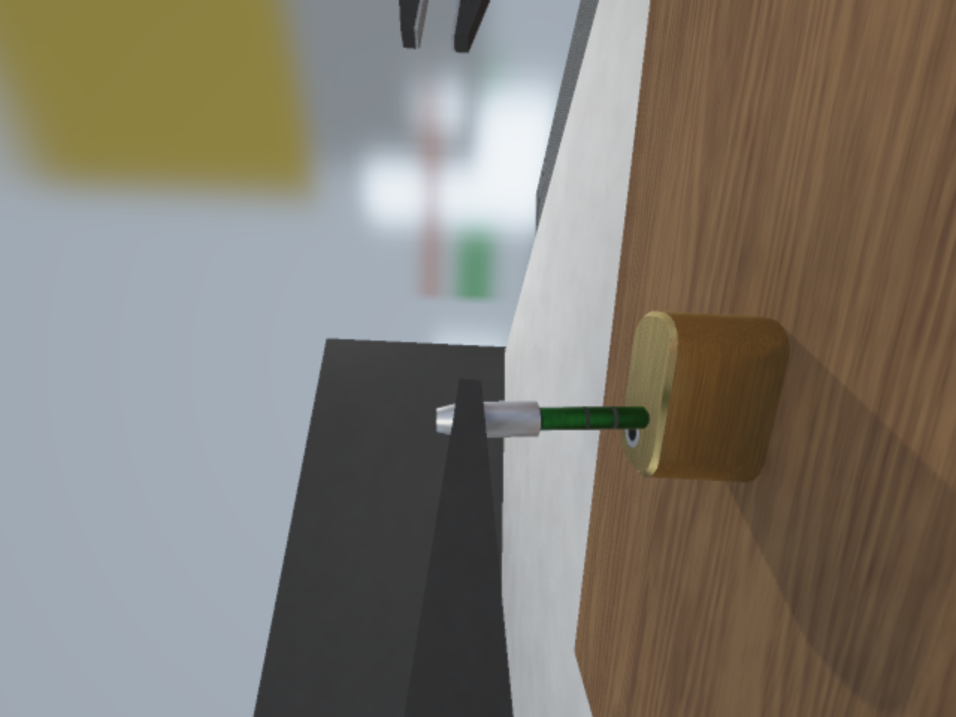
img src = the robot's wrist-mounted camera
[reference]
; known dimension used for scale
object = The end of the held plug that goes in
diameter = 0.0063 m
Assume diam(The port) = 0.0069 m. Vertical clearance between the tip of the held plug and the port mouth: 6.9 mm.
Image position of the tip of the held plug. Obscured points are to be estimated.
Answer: (646,417)

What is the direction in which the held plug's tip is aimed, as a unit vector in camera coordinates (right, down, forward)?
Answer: [1.00, -0.01, 0.03]

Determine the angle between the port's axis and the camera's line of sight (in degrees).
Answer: 67°

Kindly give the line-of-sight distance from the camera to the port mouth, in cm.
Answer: 14.3 cm

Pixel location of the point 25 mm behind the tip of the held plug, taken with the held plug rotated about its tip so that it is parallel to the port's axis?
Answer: (554,412)

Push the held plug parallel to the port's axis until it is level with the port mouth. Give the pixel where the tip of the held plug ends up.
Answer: (671,418)

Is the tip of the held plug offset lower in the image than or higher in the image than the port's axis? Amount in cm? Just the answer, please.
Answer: higher, 0.4 cm

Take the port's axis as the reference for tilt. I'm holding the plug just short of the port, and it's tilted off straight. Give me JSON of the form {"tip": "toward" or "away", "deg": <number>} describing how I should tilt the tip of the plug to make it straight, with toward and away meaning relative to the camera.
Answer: {"tip": "toward", "deg": 2}

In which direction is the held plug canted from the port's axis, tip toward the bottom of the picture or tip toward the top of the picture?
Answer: up

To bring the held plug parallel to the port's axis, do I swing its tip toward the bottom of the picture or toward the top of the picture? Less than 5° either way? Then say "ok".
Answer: ok

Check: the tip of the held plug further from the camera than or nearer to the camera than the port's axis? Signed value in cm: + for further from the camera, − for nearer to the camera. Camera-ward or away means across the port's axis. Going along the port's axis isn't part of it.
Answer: -2.5

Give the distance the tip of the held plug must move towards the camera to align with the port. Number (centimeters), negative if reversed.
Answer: -2.5
